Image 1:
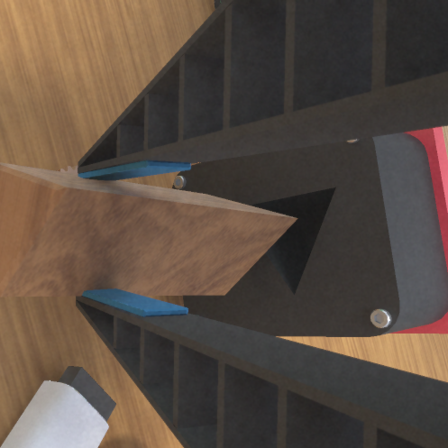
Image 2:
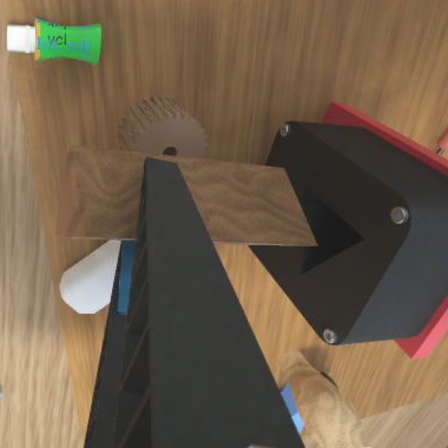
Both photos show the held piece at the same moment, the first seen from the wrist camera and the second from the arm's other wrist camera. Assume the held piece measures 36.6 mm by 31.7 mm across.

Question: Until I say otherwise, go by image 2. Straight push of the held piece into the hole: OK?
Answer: Not yet. Tilt the held piece's tail end 2.7° toward the bottom of the picture and 2.1° away from the viewer, pivoting on its tip. Twist it 23.2° anticlockwise, as seen from its tail end. Shift the held piece 5.4 mm toward the bottom of the picture and 8.6 mm toward the viewer. Then push it straight in.
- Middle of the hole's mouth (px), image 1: (285, 230)
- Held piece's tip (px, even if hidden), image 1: (242, 236)
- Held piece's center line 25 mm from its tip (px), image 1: (193, 231)
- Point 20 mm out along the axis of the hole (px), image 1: (249, 230)
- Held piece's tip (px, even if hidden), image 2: (286, 219)
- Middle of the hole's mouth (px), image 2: (320, 232)
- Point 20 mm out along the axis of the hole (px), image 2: (277, 233)
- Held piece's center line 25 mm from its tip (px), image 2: (233, 216)
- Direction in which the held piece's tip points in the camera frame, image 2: [0.94, 0.06, 0.34]
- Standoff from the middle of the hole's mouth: 9.3 mm
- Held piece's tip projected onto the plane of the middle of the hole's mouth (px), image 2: (305, 219)
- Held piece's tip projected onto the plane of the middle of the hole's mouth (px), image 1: (259, 235)
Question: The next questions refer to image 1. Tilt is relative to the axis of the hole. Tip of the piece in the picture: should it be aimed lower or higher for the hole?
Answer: higher
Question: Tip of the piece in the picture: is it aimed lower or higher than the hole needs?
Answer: lower
